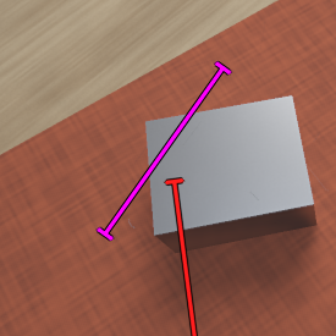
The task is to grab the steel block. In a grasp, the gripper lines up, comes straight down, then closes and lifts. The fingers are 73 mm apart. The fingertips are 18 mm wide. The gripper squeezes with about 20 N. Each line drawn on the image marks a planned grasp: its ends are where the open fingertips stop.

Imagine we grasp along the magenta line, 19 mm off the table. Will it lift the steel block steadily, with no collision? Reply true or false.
false
